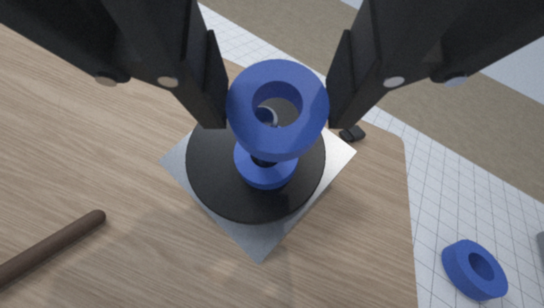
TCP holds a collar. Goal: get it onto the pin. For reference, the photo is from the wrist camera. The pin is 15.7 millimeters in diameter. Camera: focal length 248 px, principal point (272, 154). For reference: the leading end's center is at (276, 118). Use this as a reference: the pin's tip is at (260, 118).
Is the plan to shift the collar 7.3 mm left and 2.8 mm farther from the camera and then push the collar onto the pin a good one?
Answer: No. Tilt the collar's rear end 6 degrees farther from the camera, pivoting on its leading end. Then make that move, and push it straight on.
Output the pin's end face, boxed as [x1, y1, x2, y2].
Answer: [247, 106, 273, 129]
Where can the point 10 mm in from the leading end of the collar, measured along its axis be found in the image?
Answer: (277, 108)
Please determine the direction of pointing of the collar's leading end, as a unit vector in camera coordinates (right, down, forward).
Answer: [0.00, 0.26, 0.96]
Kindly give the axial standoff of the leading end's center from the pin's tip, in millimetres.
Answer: 3.6
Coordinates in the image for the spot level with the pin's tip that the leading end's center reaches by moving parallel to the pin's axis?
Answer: (276, 122)
